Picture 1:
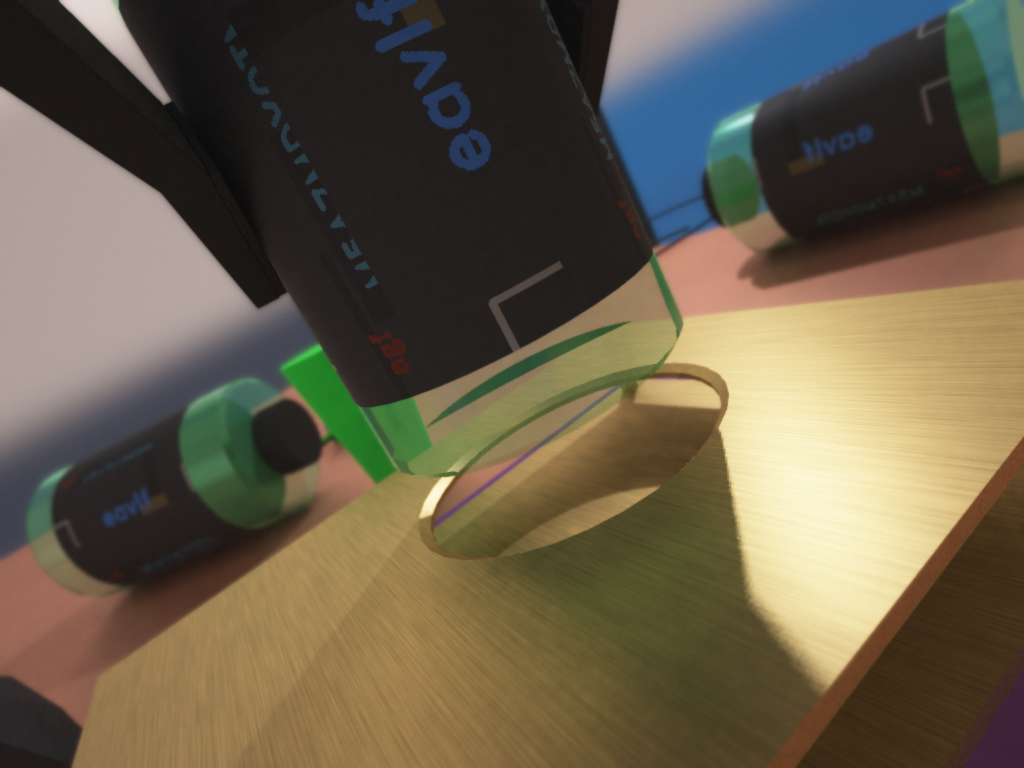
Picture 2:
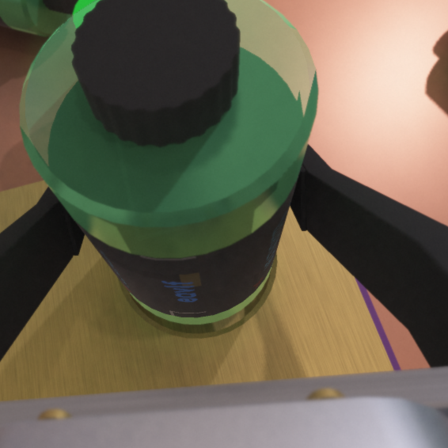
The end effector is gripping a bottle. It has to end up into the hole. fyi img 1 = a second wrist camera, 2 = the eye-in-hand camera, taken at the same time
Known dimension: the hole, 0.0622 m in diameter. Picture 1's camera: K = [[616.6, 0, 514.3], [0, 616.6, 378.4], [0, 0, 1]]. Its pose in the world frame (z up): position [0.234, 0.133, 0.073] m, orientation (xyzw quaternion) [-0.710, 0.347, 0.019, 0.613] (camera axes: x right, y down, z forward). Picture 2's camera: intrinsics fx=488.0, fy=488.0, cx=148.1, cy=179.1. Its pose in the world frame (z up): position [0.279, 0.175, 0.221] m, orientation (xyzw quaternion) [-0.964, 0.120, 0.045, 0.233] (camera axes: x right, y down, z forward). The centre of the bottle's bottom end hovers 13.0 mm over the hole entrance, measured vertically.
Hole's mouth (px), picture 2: [194, 255]
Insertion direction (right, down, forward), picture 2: [0.14, 0.44, 0.89]
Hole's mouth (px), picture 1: [564, 446]
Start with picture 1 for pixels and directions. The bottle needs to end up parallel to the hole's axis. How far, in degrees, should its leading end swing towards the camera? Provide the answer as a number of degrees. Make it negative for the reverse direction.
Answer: 0
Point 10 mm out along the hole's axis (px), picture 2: [193, 247]
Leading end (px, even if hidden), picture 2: [193, 244]
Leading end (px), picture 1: [536, 390]
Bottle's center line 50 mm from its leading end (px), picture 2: [182, 190]
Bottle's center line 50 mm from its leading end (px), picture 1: [409, 146]
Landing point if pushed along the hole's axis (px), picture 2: [195, 254]
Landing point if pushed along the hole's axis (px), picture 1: [565, 445]
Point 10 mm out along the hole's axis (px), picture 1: [542, 404]
